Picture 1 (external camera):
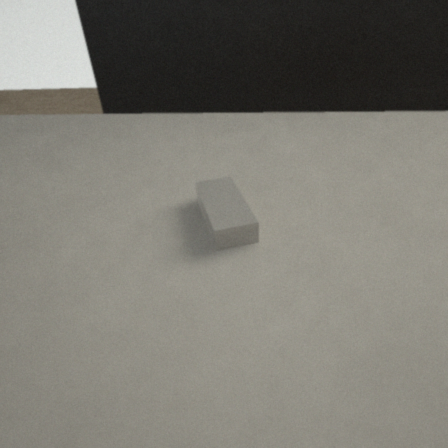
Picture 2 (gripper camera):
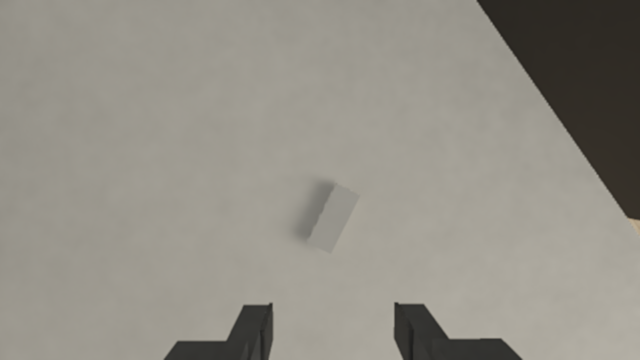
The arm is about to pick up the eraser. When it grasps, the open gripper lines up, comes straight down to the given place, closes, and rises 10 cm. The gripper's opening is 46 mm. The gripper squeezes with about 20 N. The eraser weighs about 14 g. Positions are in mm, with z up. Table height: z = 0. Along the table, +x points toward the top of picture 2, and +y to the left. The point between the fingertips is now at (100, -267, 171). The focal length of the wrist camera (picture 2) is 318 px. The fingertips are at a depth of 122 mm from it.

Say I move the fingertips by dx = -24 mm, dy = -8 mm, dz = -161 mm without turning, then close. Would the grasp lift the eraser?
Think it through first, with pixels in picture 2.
Open fingertips: (306, 253) and (357, 252)
Their height above the table: 10 mm
Way in: clear.
The fingers overlap it by 3 mm from their tips.
They meet a corner or a slope.
That's too steep for friction to hold.
Answer: No

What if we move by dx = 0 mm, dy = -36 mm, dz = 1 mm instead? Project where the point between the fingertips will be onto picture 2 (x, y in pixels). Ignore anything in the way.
(427, 320)

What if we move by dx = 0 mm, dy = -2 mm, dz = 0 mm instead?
(339, 319)

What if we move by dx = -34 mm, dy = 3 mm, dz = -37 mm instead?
(322, 347)

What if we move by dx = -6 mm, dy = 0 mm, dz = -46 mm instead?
(328, 287)

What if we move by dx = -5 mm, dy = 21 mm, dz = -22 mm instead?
(283, 307)

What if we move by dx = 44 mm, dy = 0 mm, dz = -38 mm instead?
(329, 193)

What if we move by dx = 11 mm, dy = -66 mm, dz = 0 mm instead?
(507, 291)
